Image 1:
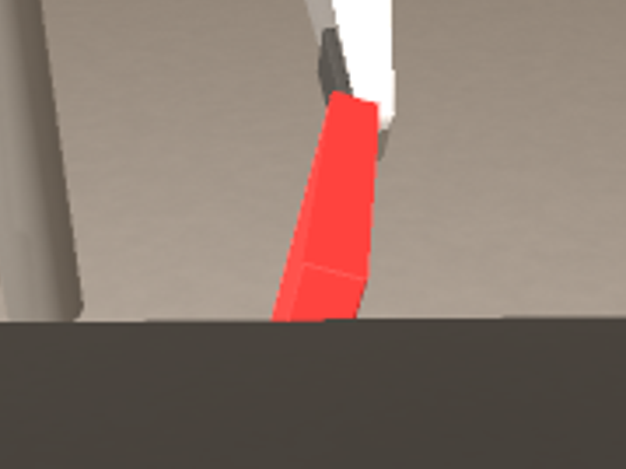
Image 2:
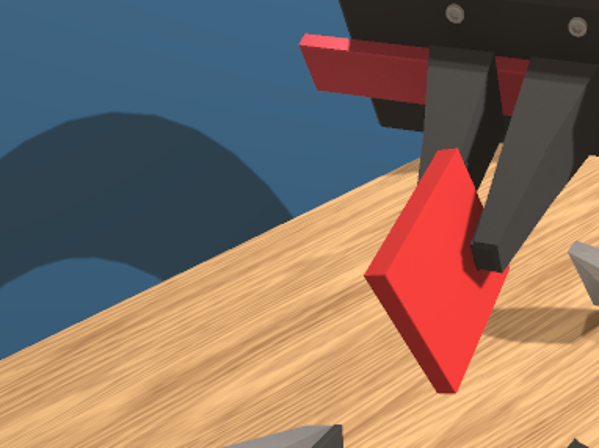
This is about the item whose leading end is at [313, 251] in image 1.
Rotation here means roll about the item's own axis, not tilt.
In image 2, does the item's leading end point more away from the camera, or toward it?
Toward
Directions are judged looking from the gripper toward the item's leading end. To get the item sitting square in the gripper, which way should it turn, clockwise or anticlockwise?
Anticlockwise
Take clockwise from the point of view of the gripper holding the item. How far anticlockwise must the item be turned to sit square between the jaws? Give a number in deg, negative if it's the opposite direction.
17
